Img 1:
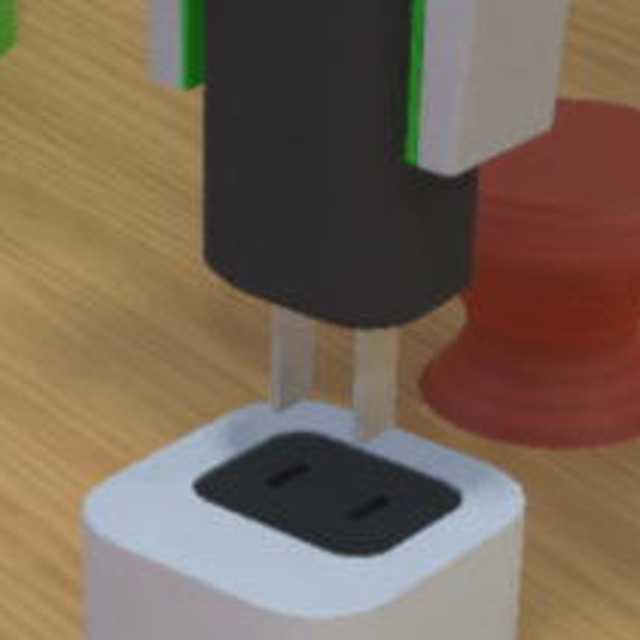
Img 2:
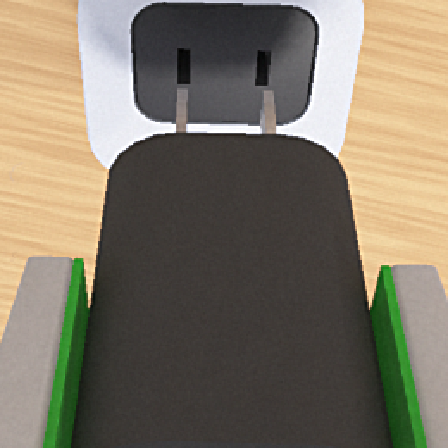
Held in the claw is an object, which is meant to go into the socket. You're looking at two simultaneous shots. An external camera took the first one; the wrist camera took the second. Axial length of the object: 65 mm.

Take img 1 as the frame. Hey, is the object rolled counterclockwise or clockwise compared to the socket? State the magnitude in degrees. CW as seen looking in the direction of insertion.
0°

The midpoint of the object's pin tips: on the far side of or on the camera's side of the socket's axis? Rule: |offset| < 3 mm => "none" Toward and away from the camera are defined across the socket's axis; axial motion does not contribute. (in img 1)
none

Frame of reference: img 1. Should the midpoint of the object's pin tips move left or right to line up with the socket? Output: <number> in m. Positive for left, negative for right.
0.000
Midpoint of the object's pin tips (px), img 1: (331, 420)
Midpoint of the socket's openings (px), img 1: (327, 491)
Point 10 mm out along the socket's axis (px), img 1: (330, 419)
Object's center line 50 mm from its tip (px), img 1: (343, 30)
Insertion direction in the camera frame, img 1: [-0.01, 0.87, 0.49]
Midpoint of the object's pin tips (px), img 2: (224, 104)
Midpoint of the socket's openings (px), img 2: (223, 67)
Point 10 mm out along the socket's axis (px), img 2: (223, 106)
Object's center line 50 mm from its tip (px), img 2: (228, 392)
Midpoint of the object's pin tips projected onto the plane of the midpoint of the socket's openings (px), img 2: (224, 66)
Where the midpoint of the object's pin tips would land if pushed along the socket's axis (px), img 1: (329, 491)
